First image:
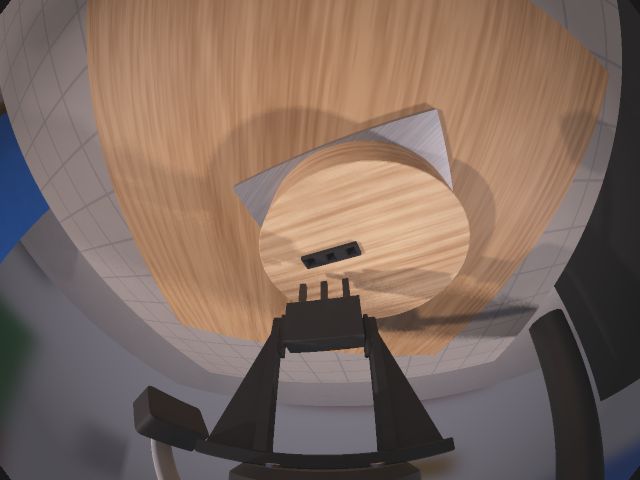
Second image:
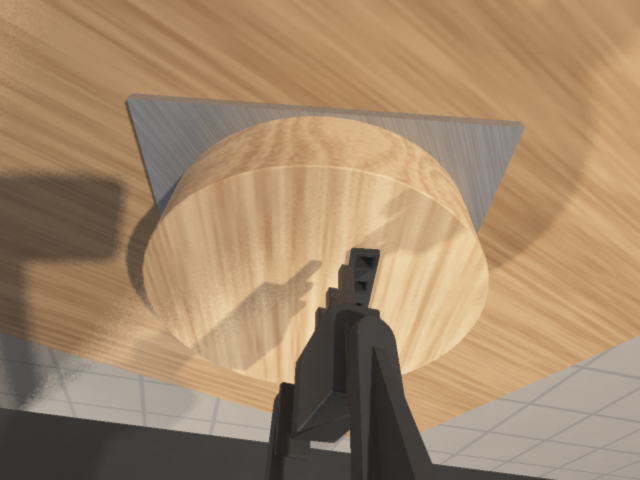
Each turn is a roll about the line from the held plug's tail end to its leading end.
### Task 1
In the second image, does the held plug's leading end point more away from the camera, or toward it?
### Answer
away
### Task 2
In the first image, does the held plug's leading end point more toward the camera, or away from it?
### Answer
away
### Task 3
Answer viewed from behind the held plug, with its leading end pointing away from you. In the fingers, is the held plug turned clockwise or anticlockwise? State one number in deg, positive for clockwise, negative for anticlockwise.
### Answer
-10
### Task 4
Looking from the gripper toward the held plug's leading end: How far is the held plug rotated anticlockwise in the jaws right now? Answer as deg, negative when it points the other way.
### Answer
10
